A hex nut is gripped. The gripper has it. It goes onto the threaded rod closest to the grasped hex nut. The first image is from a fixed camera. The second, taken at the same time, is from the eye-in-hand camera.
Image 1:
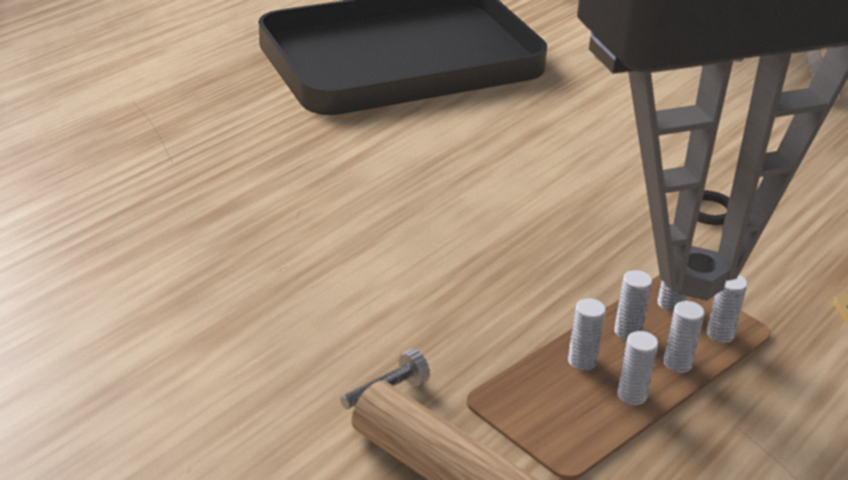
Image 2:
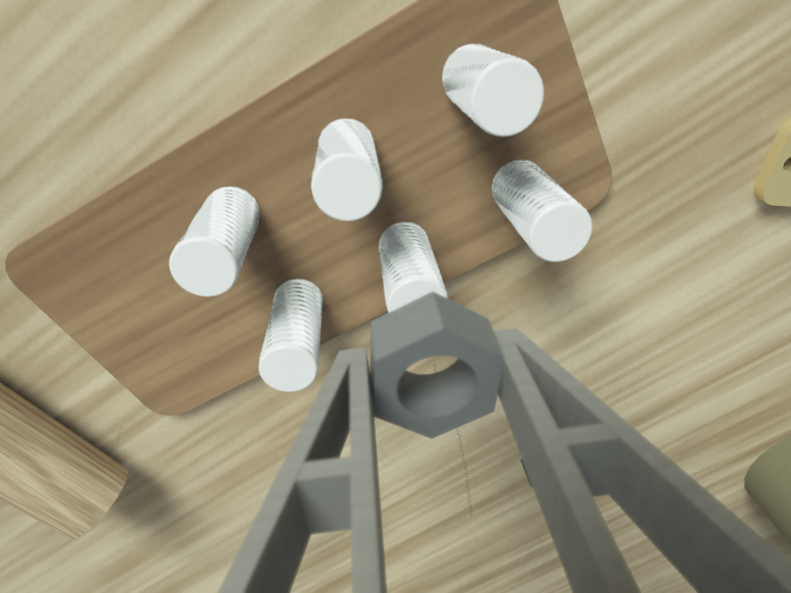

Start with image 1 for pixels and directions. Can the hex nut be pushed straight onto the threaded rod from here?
Yes. It's lined up and straight, so push it straight on.
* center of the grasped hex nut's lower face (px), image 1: (695, 283)
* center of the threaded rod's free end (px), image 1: (689, 309)
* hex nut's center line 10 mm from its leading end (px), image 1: (700, 263)
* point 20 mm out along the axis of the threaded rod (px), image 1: (698, 269)
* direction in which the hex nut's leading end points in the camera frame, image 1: [-0.06, 0.79, 0.62]
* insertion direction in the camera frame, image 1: [-0.04, 0.81, 0.58]
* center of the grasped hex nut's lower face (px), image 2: (427, 346)
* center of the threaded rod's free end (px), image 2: (418, 305)
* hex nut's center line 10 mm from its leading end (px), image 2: (437, 386)
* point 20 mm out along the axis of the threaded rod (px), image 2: (433, 370)
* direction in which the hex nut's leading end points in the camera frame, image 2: [-0.09, -0.54, 0.84]
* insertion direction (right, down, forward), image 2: [-0.09, -0.50, 0.86]
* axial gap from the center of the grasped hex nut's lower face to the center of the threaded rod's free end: 13 mm
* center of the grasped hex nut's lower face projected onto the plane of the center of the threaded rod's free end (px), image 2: (417, 305)
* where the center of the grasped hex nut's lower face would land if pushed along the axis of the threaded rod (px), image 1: (689, 309)
